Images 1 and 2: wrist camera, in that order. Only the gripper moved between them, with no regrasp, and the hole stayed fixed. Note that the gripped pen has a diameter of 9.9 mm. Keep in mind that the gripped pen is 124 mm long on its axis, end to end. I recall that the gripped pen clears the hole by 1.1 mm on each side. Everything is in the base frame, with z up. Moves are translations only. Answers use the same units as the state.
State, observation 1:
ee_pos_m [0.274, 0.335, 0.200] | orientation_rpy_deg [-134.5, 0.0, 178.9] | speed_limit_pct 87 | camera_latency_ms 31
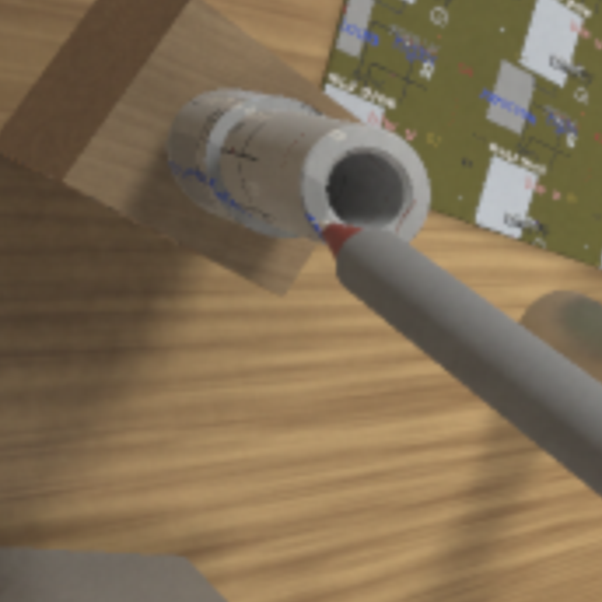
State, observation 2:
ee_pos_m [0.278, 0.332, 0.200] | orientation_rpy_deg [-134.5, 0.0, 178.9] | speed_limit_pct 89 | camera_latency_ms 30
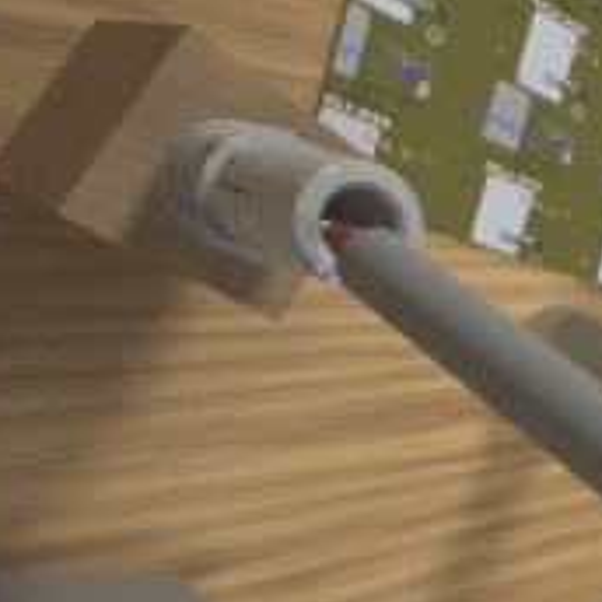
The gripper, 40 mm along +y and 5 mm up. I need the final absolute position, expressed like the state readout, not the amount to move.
[0.278, 0.372, 0.205]

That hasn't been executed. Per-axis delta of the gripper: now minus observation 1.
[0.004, -0.003, 0.000]
